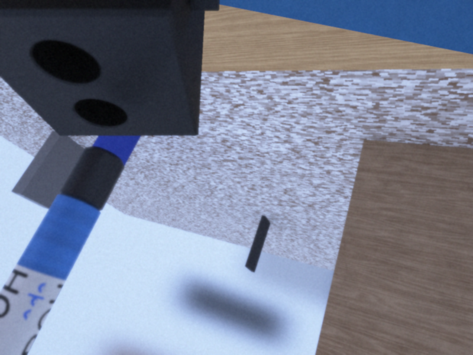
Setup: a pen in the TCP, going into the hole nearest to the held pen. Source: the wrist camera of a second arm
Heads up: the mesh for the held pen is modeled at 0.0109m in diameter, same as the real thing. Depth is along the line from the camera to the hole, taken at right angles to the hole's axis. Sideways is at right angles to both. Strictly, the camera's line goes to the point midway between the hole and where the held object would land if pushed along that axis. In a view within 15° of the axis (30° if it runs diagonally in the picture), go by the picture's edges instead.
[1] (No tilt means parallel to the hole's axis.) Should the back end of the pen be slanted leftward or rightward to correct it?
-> It should be slanted rightward.
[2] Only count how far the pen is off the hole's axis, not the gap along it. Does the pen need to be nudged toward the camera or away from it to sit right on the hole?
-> Away from it
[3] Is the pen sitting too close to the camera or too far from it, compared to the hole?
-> Too close
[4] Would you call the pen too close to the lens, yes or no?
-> Yes
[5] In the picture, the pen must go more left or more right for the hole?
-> More left
